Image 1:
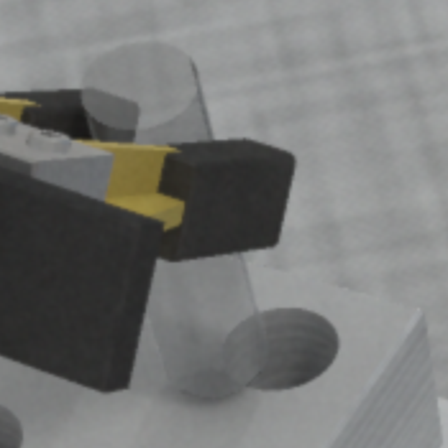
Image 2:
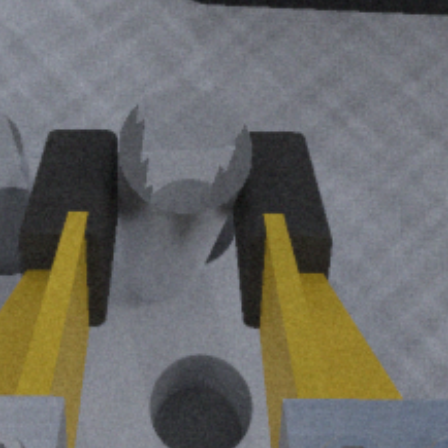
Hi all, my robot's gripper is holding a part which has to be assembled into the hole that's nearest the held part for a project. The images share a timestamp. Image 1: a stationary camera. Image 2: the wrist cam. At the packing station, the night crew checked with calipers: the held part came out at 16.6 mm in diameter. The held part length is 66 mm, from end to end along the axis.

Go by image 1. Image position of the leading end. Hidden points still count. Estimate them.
(216, 359)
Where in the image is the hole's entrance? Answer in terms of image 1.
(280, 348)
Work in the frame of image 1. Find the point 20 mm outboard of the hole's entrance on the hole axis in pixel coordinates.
(262, 258)
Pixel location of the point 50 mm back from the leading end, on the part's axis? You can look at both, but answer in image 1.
(159, 157)
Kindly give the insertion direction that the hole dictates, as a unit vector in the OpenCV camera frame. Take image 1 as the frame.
[0.01, 0.73, 0.69]
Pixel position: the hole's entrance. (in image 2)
(189, 221)
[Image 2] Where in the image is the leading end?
(159, 257)
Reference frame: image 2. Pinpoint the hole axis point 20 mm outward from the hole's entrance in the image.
(191, 181)
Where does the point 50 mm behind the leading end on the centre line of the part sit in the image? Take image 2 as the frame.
(176, 184)
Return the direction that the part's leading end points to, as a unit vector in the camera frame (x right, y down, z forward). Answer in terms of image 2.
[-0.07, 0.32, 0.94]
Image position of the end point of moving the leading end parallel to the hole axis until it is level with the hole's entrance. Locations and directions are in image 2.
(159, 263)
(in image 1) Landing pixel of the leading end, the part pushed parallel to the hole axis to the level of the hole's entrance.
(219, 373)
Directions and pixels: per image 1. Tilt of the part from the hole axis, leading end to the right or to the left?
Right
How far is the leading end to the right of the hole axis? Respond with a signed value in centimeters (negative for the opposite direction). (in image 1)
-1.01
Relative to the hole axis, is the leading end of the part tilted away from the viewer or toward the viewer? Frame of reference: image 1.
Away
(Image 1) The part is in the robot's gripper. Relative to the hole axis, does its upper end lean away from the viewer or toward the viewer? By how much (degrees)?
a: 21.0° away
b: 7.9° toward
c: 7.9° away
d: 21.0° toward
b
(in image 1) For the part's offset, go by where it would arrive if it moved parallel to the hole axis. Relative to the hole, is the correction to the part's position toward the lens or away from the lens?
Away from the lens
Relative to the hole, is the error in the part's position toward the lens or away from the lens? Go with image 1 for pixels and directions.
Toward the lens
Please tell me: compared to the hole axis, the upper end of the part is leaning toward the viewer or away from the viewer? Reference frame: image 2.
Toward
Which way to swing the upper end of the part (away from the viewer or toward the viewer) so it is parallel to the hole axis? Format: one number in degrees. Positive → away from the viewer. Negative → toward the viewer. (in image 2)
7.4
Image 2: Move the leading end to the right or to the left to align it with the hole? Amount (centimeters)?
Right, 0.58 cm
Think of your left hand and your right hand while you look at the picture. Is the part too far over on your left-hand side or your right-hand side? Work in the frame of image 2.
It's too far over on the left-hand side.
